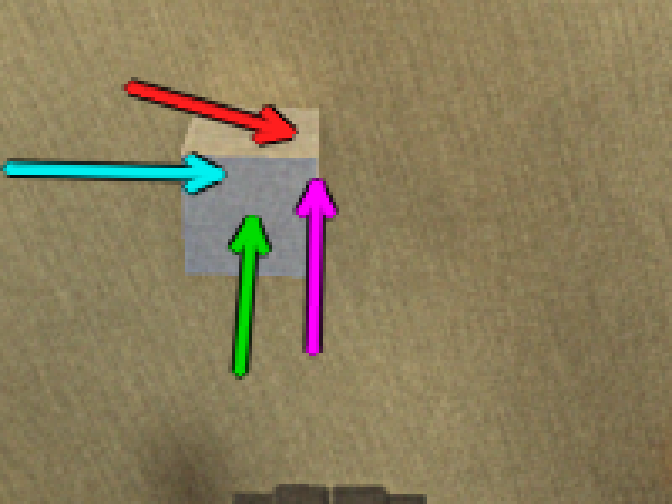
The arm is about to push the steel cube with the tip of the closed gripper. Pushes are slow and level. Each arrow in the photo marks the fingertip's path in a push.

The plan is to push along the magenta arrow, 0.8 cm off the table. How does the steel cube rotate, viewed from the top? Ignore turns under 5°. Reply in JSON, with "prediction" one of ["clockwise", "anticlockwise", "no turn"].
{"prediction": "anticlockwise"}
